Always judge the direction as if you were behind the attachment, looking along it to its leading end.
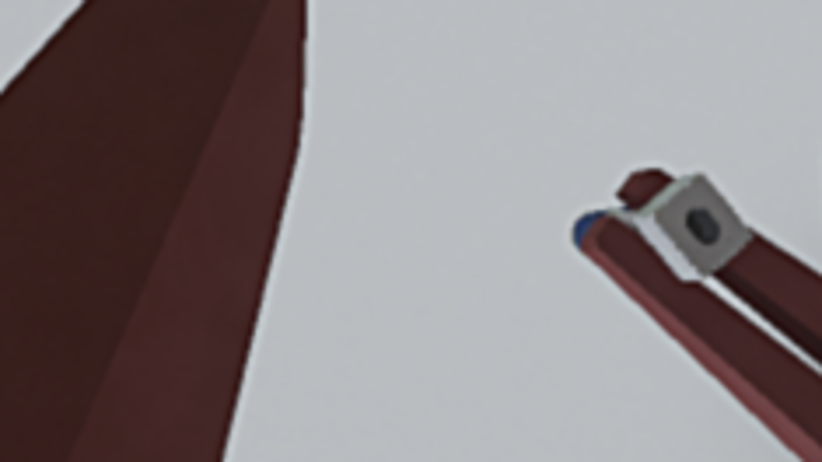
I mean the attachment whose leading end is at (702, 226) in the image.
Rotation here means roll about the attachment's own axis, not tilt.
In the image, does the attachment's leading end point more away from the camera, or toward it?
Toward
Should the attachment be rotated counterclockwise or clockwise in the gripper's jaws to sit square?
Clockwise
